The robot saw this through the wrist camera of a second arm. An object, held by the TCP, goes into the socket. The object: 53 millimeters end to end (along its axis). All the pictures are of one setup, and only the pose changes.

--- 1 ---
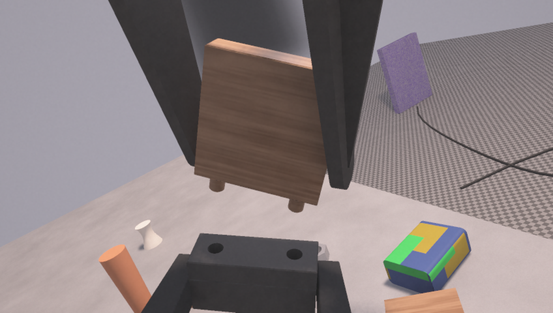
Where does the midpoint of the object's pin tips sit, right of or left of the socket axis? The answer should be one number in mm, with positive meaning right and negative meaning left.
1.1

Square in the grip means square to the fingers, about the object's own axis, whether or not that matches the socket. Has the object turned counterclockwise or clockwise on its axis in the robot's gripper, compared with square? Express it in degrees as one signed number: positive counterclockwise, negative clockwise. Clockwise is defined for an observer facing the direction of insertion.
12

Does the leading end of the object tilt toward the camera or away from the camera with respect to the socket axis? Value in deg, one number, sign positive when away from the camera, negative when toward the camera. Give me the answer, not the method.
1

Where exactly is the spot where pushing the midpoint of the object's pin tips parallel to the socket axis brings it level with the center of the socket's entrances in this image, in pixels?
(257,240)

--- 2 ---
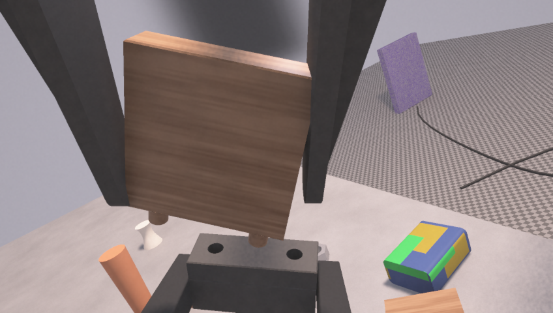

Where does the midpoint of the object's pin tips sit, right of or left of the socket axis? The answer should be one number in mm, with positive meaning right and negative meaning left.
-14.8

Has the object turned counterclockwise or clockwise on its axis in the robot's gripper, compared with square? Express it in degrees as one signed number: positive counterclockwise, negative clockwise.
-9

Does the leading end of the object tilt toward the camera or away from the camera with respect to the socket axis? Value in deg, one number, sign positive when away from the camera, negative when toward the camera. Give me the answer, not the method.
3

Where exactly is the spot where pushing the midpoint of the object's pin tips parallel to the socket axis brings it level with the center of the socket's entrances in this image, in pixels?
(214,297)

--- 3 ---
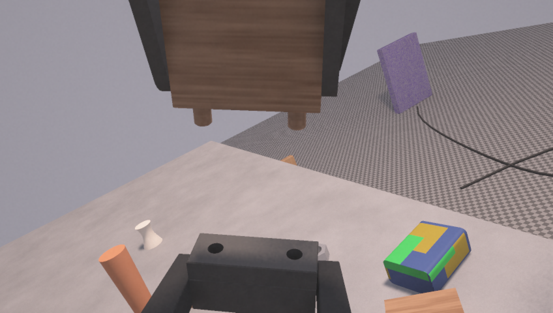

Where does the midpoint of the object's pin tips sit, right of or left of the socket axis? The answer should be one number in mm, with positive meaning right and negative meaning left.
0.0

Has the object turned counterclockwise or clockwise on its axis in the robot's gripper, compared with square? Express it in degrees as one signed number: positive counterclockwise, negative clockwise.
0

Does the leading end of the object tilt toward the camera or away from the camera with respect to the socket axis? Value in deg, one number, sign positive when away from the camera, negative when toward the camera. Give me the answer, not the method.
0

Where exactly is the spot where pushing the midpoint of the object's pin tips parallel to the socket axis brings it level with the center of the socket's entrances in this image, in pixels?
(254,251)

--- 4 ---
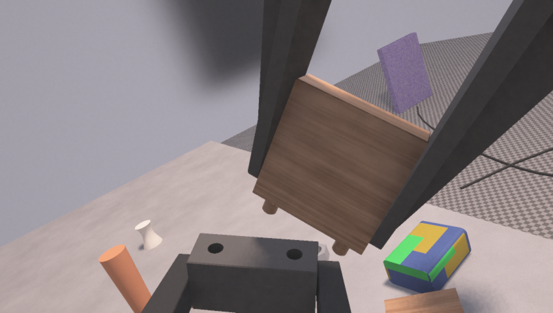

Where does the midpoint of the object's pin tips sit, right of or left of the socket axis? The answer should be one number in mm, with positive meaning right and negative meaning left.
18.0

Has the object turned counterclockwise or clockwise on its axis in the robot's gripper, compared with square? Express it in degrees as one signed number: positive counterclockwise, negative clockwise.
1

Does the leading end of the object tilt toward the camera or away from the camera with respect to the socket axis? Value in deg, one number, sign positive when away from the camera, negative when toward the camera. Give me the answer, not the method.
1

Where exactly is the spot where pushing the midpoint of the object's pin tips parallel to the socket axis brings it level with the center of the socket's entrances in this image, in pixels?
(302,244)

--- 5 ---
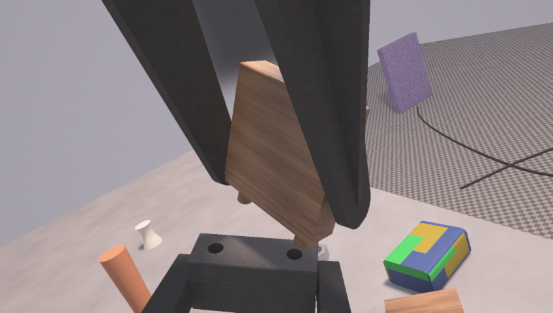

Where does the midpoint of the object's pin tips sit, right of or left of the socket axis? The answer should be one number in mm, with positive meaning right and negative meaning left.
6.3

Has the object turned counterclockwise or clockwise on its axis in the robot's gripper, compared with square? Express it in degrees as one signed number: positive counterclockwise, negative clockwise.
-5

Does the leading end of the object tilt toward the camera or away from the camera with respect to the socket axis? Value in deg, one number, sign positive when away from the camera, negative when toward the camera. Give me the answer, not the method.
1

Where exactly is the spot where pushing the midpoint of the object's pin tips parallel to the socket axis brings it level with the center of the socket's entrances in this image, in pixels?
(271,247)

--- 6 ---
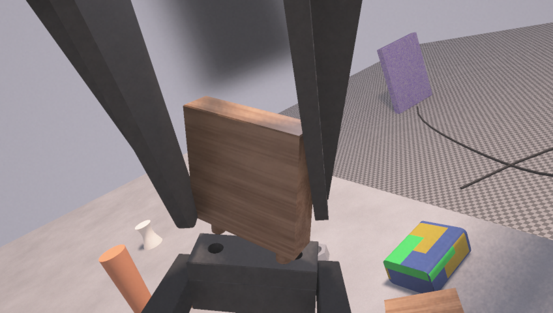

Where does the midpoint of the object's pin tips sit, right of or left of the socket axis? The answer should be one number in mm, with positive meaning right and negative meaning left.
-1.7

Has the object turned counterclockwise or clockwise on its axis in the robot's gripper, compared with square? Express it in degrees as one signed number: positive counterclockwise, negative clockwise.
-27

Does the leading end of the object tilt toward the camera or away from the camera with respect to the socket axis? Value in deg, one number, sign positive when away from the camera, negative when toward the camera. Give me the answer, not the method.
1

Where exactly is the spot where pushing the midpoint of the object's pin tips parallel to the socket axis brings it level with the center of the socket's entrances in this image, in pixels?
(249,247)

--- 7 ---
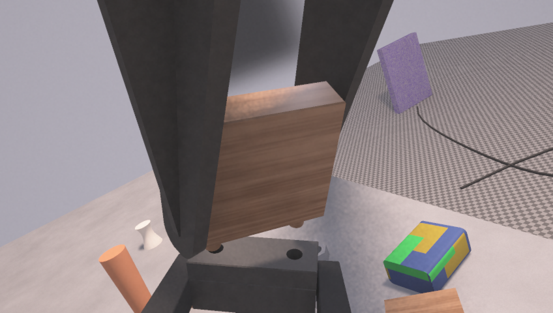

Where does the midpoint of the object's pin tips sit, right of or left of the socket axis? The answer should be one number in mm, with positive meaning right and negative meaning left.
0.5

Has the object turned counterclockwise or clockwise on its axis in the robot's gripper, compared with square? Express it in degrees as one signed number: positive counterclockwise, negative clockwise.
-23

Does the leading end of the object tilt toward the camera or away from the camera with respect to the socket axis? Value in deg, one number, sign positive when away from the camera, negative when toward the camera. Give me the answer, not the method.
14

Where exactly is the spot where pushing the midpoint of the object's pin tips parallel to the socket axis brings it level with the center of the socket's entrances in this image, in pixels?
(256,264)

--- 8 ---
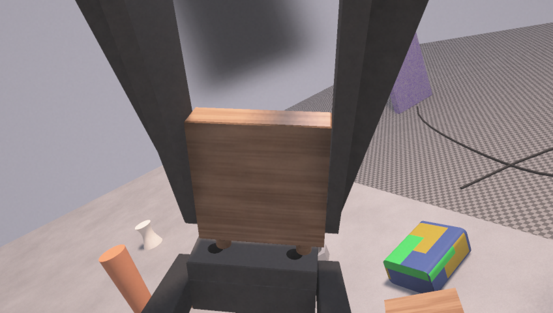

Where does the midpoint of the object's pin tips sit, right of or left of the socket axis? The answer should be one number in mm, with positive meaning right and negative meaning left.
3.3

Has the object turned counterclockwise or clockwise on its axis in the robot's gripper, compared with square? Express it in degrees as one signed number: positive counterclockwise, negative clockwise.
0

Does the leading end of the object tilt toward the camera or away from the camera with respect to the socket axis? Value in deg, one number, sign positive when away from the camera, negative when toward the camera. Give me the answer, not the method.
2

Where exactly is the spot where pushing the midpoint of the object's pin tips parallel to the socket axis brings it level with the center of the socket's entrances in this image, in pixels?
(263,251)
